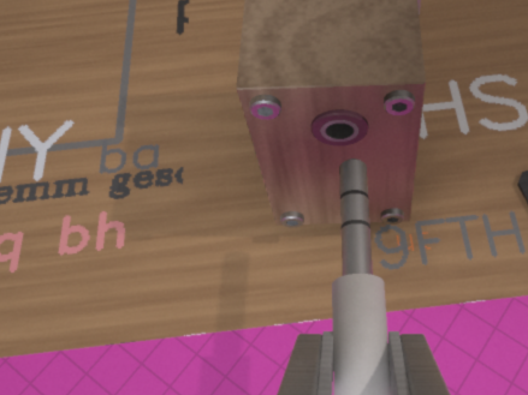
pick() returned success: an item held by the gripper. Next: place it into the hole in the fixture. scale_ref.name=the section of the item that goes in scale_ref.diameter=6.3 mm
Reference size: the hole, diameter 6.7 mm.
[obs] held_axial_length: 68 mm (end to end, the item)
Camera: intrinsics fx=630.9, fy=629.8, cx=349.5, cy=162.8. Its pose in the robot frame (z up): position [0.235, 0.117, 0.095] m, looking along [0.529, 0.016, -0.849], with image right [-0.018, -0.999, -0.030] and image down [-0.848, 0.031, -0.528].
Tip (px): (352, 163)
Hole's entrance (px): (339, 131)
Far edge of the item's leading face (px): (352, 169)
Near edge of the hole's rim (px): (339, 122)
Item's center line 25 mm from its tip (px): (357, 262)
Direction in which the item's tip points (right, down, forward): [-0.03, -0.83, 0.56]
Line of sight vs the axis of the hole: 55 degrees
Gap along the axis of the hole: 5.3 mm
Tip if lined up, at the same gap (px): (339, 150)
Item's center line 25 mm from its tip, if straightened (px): (355, 263)
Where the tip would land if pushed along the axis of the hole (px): (352, 145)
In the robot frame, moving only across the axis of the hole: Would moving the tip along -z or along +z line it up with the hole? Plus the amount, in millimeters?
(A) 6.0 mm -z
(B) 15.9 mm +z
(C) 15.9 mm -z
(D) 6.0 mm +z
D
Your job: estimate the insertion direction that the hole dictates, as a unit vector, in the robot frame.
[1.00, 0.00, 0.00]
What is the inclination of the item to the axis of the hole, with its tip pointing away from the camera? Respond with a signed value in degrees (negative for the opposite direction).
2
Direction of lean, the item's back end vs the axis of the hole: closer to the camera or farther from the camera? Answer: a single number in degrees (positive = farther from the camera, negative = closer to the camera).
-2
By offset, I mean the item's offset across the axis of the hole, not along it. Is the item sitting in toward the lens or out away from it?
out
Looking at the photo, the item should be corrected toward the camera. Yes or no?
Yes
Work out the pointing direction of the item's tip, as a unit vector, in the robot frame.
[1.00, 0.02, -0.03]
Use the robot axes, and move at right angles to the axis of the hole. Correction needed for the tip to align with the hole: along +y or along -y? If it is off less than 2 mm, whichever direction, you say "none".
+y
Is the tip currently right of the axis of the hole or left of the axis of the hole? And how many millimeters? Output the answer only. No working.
2.9 mm right
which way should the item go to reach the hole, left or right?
left
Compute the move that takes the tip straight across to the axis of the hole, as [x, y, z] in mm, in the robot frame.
[0.0, 2.7, 6.0]
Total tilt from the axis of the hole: 2 degrees
